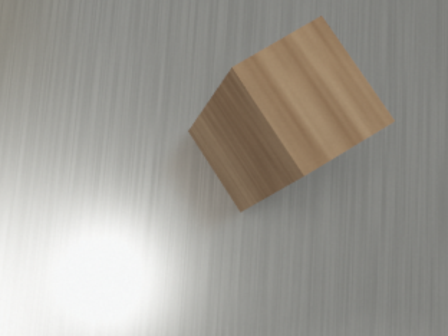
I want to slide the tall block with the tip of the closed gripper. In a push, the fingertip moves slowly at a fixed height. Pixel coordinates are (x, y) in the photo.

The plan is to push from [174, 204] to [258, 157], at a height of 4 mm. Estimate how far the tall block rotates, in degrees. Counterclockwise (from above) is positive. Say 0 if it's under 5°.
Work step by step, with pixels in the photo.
In the photo, it goes mostly right.
The center of mass is at [275, 126]. Projected to the push's height, it's at [251, 148].
The push's line passes below the center of mass.
Pushing right, below the center of mass, turns it counterclockwise.
Answer: 36
